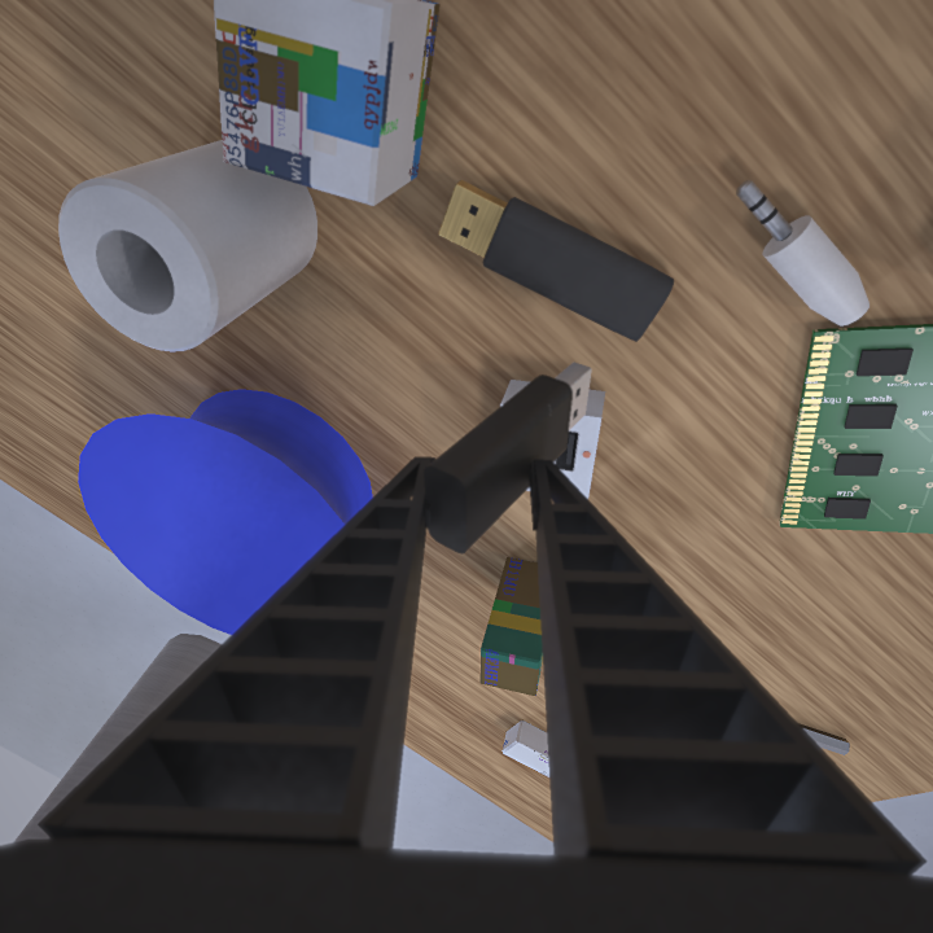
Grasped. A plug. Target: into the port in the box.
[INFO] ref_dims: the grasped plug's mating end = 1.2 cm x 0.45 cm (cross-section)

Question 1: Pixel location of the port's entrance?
(566, 451)
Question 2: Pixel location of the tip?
(579, 388)
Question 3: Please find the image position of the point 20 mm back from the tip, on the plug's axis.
(532, 432)
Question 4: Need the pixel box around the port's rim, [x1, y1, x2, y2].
[555, 430, 578, 471]
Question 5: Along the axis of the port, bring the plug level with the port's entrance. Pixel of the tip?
(585, 363)
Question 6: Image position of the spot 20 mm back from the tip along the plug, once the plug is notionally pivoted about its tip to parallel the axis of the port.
(568, 439)
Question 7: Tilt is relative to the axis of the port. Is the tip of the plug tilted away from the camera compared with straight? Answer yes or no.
no
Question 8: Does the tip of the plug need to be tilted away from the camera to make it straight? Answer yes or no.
yes
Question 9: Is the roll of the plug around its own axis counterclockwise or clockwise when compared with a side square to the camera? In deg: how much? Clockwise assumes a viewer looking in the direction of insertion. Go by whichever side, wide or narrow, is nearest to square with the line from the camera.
34.1 deg counterclockwise
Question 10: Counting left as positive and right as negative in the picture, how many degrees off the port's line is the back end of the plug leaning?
21.1°
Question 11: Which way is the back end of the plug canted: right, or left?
It's canted left.
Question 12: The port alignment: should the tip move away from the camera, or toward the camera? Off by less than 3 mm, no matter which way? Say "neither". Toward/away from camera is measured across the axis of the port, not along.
Away
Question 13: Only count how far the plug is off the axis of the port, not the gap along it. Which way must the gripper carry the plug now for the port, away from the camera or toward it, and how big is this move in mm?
Away from the camera, 25.8 mm.
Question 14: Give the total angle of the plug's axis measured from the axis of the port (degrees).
21.3
